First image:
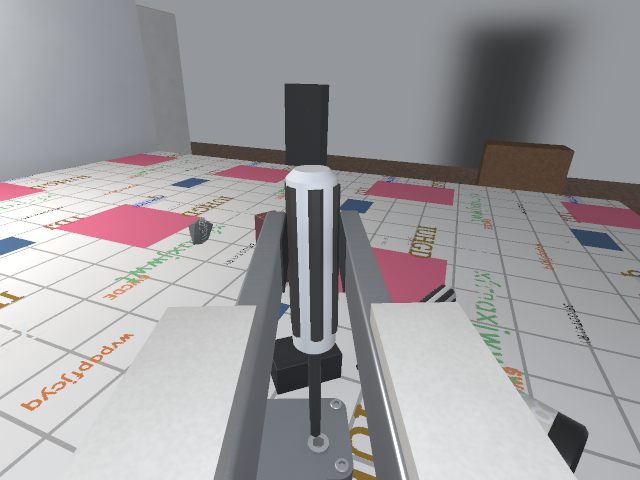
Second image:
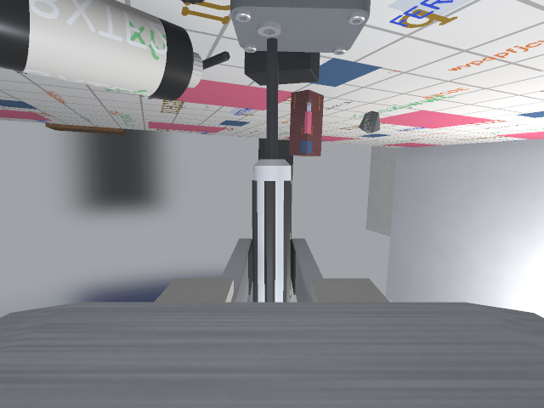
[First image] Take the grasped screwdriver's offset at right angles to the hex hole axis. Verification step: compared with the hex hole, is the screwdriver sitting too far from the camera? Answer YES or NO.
YES

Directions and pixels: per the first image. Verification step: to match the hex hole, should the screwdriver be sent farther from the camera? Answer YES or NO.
NO

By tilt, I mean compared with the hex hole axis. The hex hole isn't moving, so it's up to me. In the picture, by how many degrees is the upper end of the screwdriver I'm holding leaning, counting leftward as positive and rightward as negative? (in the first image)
2°

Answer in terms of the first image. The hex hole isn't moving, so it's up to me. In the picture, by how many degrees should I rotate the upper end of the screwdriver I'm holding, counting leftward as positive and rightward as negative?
-2°

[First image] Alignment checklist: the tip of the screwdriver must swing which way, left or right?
left

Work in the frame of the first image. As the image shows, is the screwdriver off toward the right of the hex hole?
No
